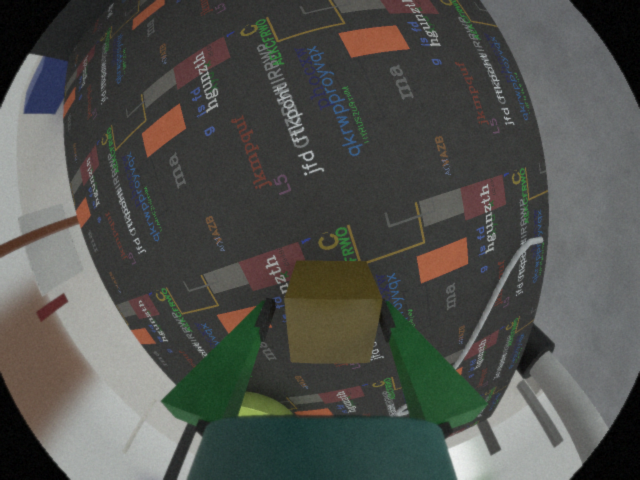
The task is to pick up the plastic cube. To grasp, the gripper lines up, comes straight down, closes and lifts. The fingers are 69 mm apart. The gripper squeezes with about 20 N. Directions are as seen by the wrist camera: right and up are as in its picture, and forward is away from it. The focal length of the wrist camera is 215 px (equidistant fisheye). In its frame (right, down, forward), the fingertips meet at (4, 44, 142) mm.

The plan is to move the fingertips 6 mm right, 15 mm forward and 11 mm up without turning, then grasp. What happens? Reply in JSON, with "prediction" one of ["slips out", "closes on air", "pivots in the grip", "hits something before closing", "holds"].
{"prediction": "holds"}

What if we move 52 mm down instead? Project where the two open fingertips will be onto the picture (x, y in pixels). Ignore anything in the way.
(279, 365) and (370, 366)

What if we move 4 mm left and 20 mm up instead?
(269, 275) and (370, 275)

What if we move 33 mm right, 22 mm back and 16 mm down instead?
(323, 339) and (428, 332)
